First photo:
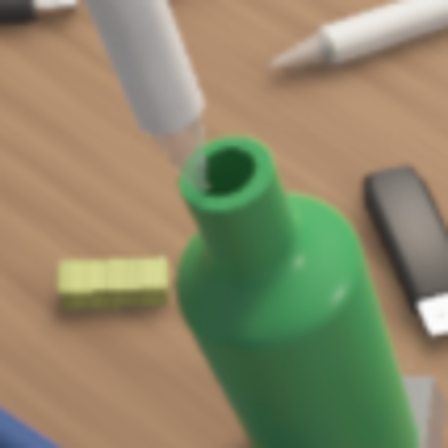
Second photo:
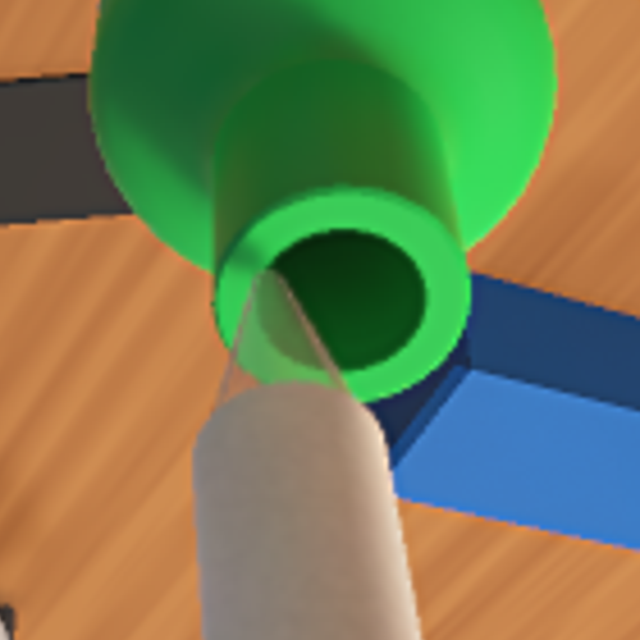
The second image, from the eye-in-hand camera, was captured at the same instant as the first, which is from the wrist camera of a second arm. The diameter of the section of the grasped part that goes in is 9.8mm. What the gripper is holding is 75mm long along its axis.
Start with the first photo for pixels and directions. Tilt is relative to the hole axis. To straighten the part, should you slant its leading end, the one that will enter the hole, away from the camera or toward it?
away
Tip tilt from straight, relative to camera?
2° toward the camera.
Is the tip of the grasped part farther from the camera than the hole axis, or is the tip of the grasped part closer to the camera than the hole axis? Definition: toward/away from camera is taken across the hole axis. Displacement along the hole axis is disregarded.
Closer
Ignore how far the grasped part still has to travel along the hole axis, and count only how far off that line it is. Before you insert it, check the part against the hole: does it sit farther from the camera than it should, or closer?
Closer
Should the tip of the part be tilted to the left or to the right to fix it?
The tip should be tilted to the right.
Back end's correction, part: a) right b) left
b
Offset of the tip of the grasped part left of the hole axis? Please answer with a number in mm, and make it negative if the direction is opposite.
4.8
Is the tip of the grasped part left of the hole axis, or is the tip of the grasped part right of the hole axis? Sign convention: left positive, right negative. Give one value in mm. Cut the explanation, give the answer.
4.8
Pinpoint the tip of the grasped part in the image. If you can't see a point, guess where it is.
(200, 188)
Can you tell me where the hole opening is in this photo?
(224, 172)
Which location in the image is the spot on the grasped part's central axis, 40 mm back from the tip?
(127, 6)
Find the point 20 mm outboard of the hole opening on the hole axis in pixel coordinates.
(191, 92)
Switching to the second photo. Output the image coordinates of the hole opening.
(341, 302)
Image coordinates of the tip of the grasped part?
(267, 282)
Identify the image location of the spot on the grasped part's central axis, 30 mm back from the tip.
(305, 593)
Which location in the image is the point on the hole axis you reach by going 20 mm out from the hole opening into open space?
(358, 492)
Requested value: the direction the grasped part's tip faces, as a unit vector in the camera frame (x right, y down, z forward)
[-0.11, -0.61, 0.79]
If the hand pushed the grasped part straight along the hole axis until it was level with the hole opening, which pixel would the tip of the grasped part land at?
(266, 268)
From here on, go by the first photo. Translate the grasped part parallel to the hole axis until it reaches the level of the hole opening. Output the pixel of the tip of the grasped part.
(203, 194)
